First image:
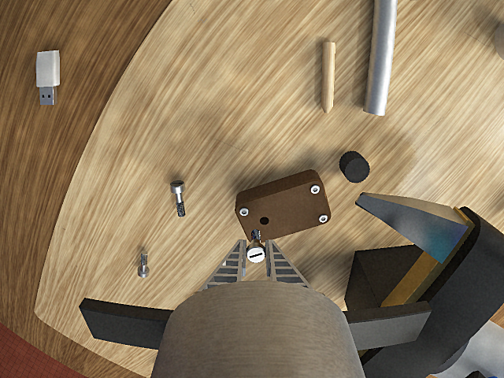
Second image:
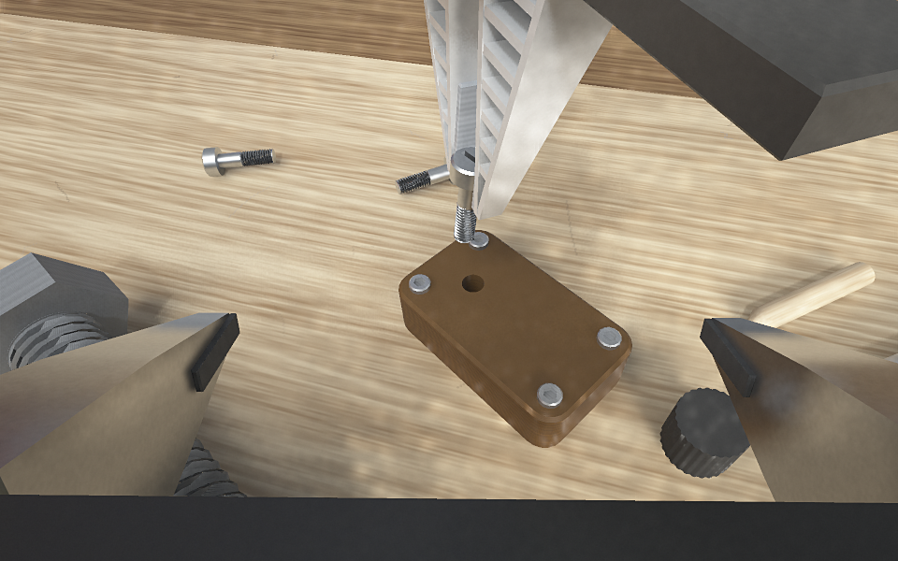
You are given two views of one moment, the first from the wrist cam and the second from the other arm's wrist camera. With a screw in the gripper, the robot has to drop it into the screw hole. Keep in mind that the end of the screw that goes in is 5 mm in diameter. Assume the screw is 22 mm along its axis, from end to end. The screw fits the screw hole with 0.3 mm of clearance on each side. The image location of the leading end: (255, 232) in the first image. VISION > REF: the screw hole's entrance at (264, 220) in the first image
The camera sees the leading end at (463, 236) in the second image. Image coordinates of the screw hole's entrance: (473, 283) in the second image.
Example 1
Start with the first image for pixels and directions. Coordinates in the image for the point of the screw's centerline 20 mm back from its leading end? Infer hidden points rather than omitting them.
(255, 252)

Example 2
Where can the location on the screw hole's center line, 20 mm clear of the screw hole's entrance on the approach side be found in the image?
(265, 241)

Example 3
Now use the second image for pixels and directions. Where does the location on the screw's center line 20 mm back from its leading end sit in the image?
(472, 168)

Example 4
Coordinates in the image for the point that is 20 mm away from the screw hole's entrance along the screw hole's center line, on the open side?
(472, 227)

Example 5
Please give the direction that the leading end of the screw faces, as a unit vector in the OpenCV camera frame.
[-0.07, 0.65, 0.76]

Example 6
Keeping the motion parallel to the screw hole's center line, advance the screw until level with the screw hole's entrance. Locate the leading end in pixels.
(464, 268)

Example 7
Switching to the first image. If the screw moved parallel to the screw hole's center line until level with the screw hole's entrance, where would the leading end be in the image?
(255, 220)

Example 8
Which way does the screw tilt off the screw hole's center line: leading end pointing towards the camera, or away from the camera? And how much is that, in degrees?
away, 7°

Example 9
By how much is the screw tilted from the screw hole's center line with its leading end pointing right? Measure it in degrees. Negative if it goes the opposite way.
0

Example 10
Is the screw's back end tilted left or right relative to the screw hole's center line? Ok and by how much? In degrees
0°
